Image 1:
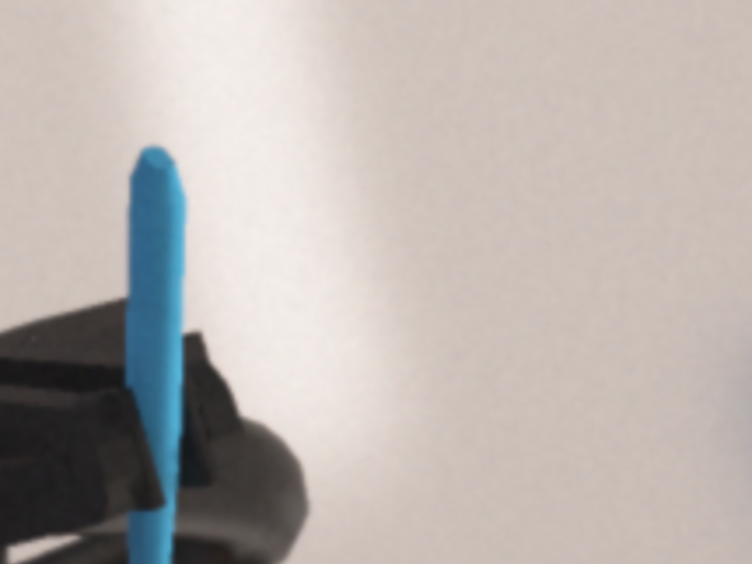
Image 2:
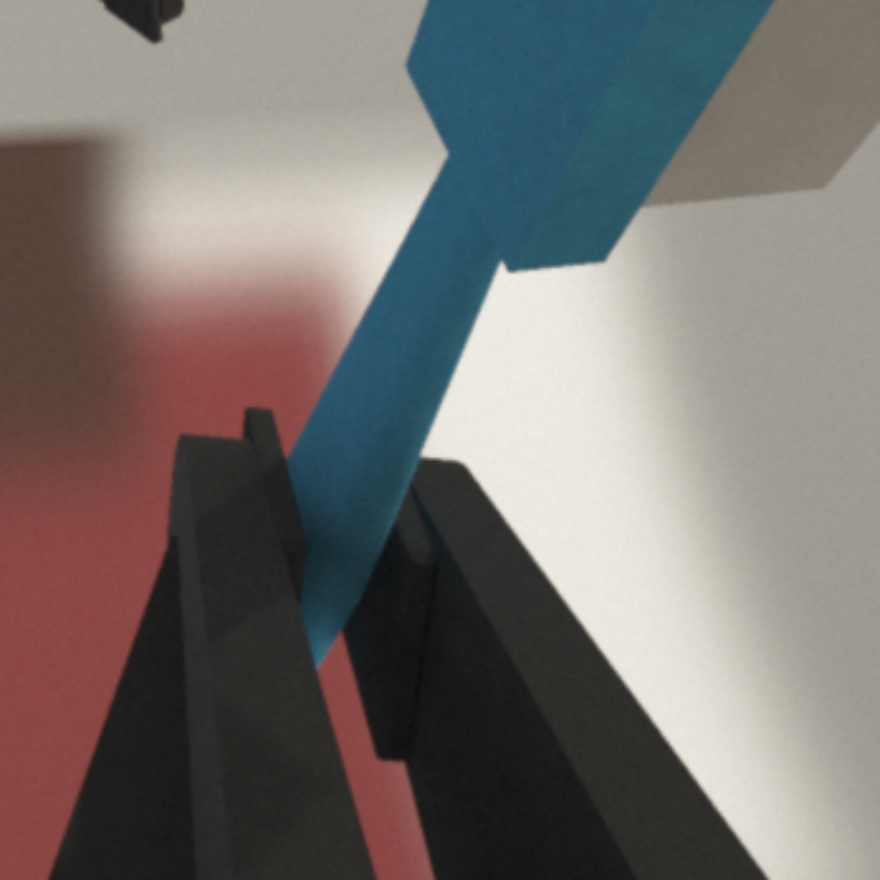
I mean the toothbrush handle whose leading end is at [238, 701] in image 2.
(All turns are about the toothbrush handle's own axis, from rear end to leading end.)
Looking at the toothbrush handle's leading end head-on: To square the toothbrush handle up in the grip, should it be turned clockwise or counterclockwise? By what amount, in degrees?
13° counterclockwise
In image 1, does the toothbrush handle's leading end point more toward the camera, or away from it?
Toward
